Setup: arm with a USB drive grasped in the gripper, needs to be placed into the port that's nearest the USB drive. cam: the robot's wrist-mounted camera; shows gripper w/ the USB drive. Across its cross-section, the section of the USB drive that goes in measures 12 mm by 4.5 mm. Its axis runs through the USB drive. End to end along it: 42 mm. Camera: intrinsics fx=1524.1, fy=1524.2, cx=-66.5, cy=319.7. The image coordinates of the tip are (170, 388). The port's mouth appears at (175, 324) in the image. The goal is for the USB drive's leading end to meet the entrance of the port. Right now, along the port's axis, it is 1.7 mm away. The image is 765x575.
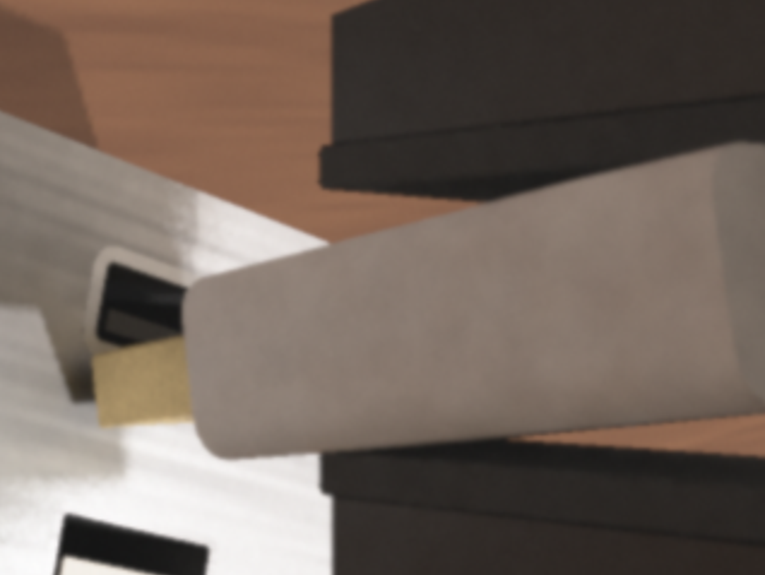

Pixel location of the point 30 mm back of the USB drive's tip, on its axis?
(588, 318)
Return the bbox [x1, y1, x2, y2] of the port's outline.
[92, 258, 251, 385]
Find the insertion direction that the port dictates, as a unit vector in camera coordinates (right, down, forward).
[-0.54, 0.03, 0.84]
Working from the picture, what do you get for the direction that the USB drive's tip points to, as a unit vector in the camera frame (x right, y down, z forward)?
[-0.50, 0.14, 0.85]
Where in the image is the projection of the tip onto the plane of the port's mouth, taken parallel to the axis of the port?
(152, 388)
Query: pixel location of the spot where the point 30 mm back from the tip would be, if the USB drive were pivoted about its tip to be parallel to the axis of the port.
(612, 394)
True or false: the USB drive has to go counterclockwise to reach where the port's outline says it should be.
False.
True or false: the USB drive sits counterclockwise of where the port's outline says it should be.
True.
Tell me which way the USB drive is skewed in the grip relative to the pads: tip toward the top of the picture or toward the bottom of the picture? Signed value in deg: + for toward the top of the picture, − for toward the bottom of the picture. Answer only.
-8
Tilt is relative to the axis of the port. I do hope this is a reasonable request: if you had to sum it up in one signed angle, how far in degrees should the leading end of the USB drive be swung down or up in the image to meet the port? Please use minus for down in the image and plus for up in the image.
+7°
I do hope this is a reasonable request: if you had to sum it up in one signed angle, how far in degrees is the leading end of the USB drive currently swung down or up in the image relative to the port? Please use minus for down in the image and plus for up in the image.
-7°
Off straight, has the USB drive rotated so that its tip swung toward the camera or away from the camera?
Away from the camera
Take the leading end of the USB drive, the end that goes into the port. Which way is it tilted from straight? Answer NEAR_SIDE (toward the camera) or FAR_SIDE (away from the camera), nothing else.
FAR_SIDE
